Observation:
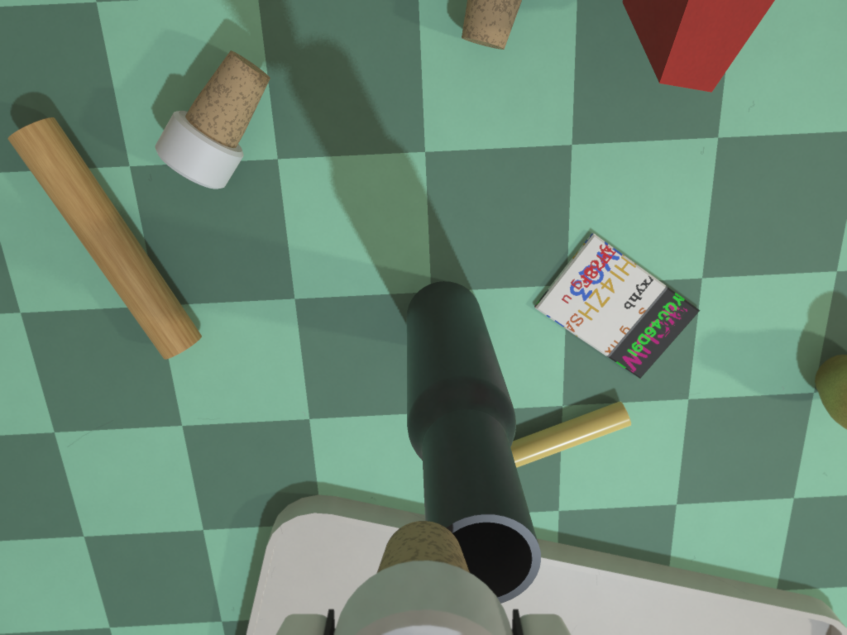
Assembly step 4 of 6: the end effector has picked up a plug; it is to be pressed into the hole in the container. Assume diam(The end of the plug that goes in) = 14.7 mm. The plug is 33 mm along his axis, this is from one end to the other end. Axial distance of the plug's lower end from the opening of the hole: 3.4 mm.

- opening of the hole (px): [484, 561]
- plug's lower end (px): [422, 558]
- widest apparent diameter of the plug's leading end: 78 px
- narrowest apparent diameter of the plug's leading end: 75 px
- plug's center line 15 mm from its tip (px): [423, 614]
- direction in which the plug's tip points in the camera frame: [0.00, -0.08, 1.00]
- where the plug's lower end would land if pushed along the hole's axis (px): [422, 543]
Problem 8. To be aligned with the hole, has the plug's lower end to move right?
yes
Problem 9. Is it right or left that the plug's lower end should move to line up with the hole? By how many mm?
right, 9.3 mm
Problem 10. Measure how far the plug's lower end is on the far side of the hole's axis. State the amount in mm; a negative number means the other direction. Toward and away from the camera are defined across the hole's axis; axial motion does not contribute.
-4.7
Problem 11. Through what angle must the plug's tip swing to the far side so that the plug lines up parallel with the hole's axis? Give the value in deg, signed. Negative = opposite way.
-16
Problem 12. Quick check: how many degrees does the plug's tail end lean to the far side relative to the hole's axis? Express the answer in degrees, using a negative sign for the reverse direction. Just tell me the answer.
-16
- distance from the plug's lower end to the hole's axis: 10.4 mm
